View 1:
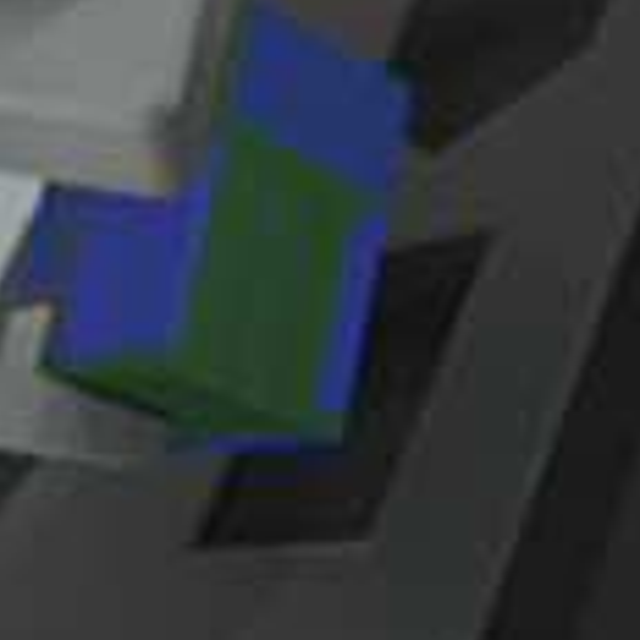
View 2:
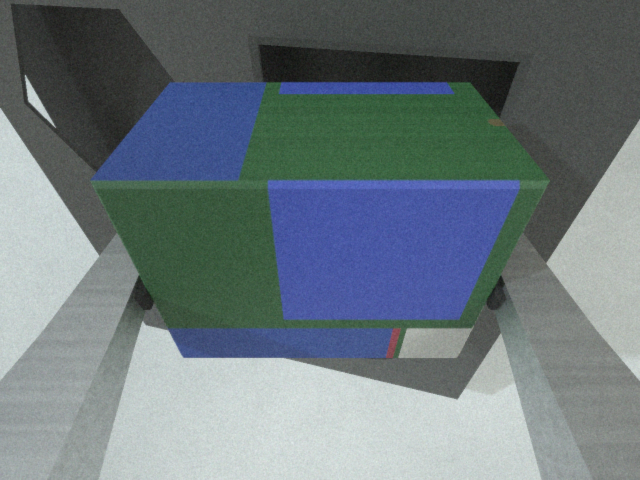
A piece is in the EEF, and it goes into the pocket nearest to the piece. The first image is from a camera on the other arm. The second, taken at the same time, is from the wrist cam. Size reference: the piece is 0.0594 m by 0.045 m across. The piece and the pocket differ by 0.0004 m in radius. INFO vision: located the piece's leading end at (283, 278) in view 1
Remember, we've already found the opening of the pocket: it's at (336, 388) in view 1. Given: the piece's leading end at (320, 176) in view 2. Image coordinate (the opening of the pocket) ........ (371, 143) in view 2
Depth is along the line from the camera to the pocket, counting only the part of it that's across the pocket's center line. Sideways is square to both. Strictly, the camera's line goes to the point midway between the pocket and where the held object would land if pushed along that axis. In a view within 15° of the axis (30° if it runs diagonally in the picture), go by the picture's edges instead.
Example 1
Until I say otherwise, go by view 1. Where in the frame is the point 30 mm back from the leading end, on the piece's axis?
(143, 211)
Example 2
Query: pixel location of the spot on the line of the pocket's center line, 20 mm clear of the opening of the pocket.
(254, 322)
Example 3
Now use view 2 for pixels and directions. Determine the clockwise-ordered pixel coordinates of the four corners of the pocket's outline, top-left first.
(256, 45), (520, 63), (463, 222), (275, 194)
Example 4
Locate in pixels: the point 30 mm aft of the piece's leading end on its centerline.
(320, 268)
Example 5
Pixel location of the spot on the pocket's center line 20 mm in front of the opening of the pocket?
(358, 186)
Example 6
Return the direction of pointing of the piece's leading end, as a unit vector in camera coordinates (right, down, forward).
[0.00, -0.69, 0.73]
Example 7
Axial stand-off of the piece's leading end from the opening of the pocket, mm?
18.6 mm
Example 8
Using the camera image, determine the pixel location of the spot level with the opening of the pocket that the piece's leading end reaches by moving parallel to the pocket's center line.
(336, 138)
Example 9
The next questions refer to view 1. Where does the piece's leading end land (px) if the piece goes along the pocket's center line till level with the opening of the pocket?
(357, 340)
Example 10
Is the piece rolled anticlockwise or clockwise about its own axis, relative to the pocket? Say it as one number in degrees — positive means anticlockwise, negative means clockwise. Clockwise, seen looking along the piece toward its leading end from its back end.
-1
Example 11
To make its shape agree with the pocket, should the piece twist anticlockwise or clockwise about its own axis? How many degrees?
Anticlockwise, 1°
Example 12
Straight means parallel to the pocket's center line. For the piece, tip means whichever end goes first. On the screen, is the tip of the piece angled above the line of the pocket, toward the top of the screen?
Yes
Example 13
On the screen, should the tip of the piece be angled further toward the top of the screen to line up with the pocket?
No
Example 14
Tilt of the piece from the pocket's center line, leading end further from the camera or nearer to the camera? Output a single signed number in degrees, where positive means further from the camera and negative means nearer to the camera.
9
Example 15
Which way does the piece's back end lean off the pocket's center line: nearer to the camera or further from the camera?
Nearer
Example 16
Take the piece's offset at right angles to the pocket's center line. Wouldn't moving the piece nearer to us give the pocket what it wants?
Yes
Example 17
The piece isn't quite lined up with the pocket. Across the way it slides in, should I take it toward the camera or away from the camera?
toward
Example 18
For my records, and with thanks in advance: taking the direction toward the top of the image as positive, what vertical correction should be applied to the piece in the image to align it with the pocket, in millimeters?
-8.5 mm
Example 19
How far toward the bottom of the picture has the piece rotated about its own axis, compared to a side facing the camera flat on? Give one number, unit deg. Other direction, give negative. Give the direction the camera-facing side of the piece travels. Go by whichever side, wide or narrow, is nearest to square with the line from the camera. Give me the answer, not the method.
-23
